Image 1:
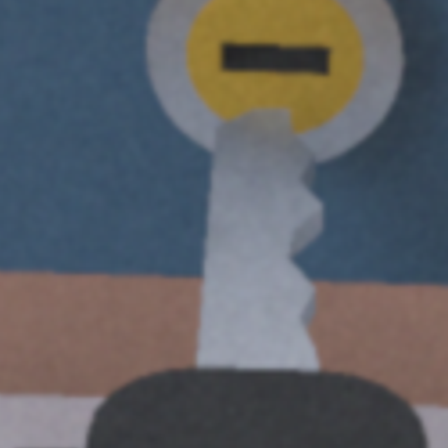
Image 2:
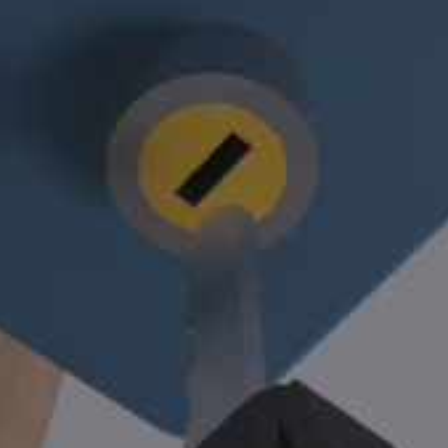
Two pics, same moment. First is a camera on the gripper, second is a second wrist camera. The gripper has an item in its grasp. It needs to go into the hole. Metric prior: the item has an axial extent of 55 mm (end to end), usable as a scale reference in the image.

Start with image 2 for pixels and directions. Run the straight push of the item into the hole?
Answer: Yes. It's lined up and straight, so slide it straight in.
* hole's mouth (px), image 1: (275, 58)
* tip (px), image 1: (272, 120)
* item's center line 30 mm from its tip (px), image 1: (262, 357)
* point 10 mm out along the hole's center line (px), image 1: (272, 124)
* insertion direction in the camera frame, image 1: [-0.04, -0.66, 0.75]
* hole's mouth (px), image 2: (212, 169)
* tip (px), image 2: (215, 223)
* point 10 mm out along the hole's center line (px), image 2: (214, 225)
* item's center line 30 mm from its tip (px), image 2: (221, 421)
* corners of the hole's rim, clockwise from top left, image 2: (232, 130), (253, 146), (194, 207), (173, 192)
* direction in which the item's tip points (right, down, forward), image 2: [-0.08, -0.66, 0.74]
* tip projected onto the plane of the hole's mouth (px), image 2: (213, 170)
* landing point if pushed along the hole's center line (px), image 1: (275, 58)
